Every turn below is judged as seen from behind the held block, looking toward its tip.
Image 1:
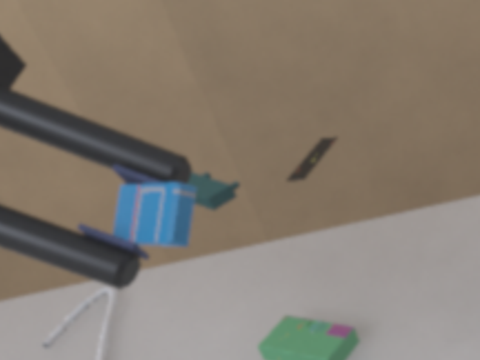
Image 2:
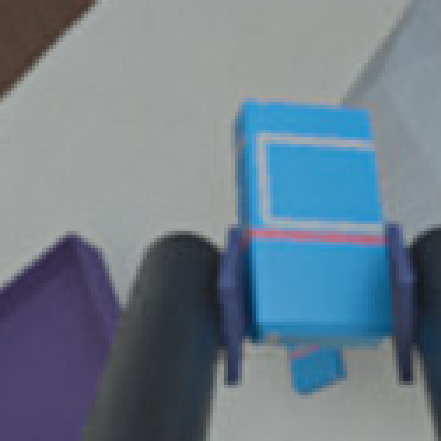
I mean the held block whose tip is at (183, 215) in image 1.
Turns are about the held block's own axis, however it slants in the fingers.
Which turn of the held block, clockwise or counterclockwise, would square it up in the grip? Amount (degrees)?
Counterclockwise, 18°
